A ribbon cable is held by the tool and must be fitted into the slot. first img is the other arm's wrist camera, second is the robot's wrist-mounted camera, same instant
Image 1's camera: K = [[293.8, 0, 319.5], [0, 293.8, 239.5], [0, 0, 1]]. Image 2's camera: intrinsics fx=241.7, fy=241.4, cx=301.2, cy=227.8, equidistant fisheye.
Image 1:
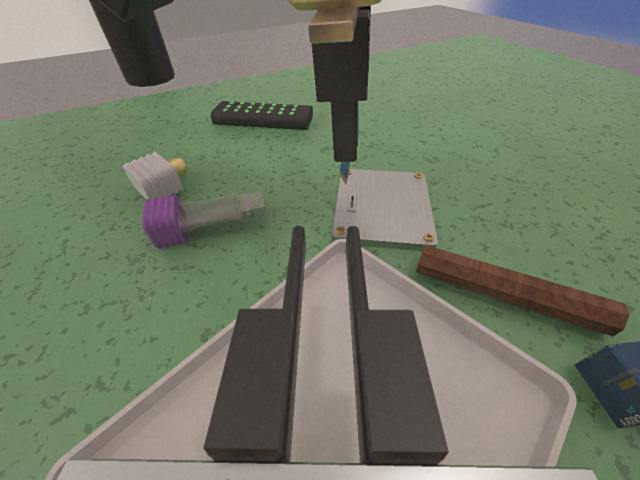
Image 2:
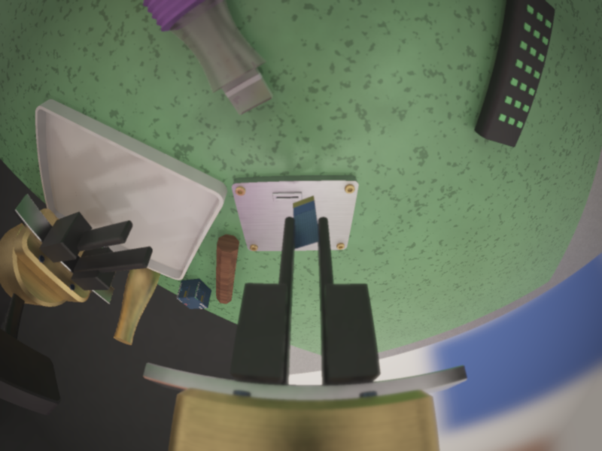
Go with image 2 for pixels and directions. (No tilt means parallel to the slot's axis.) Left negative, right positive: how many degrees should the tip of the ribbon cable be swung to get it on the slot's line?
3°

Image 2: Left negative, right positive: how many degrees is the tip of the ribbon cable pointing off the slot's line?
-3°

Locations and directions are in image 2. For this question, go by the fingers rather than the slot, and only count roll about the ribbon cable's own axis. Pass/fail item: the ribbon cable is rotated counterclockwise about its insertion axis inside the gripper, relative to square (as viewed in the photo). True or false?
True

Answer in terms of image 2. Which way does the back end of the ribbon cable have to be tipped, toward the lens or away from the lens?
Toward the lens

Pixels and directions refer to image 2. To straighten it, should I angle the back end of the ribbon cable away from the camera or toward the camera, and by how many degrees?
Toward the camera, 5 degrees

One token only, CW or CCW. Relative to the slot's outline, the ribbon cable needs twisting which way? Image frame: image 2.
CW

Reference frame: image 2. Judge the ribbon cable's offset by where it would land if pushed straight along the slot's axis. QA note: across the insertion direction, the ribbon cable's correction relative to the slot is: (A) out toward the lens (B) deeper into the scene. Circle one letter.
B

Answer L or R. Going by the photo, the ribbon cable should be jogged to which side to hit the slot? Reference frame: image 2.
L

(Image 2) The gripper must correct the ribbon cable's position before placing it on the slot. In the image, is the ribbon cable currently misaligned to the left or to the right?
To the right

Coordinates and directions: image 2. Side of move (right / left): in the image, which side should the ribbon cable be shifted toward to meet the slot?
Left
